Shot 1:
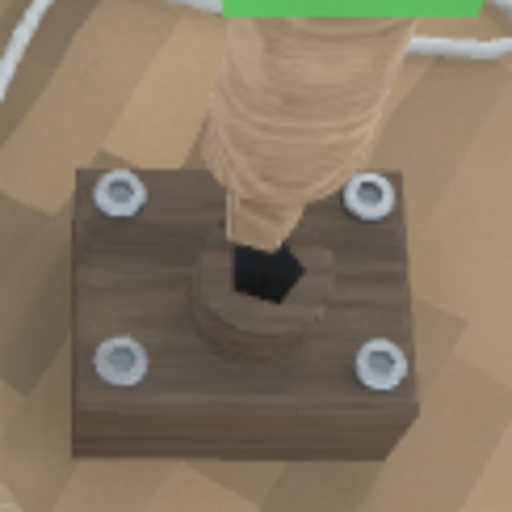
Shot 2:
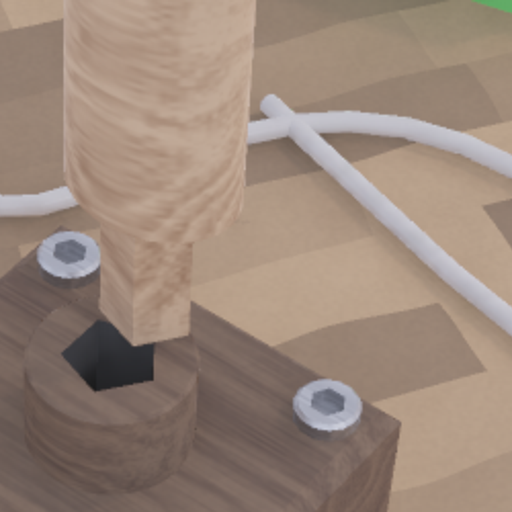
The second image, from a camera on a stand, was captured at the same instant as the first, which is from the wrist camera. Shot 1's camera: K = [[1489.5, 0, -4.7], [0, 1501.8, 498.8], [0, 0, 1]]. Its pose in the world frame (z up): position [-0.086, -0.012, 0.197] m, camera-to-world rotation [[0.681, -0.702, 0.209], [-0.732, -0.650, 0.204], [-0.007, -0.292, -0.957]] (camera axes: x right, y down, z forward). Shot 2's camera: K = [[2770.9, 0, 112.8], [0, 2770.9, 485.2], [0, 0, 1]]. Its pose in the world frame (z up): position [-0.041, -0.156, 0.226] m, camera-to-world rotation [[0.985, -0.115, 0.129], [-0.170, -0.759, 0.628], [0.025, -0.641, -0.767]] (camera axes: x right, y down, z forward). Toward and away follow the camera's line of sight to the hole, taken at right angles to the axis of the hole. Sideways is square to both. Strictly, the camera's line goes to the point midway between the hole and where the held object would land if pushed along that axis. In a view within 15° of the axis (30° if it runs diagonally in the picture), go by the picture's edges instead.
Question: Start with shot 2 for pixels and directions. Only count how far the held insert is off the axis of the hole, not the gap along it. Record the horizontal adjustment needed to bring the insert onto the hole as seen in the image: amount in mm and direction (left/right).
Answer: 3.4 mm left

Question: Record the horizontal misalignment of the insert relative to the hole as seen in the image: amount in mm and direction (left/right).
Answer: 3.4 mm right

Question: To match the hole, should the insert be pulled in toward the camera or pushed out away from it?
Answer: Pulled in

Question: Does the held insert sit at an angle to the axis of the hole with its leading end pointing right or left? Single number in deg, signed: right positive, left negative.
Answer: 1

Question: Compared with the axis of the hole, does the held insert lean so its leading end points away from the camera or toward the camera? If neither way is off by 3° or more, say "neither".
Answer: neither
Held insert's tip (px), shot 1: (260, 220)
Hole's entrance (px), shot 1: (265, 269)
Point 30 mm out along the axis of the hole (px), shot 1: (314, 140)
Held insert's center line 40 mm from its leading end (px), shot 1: (319, 26)
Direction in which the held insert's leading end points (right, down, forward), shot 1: [0.02, 0.29, 0.96]
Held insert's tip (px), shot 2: (149, 314)
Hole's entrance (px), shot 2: (112, 356)
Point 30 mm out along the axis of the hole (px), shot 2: (120, 122)
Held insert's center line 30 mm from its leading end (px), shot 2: (156, 77)
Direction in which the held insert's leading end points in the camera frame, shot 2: [-0.01, 0.65, 0.76]
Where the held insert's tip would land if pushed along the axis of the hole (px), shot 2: (149, 315)
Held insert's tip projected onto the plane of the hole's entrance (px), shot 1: (259, 221)

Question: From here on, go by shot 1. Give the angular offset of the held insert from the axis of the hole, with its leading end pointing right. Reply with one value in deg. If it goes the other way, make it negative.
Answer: 1

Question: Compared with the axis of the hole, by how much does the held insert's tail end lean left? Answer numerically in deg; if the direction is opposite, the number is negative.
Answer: 1
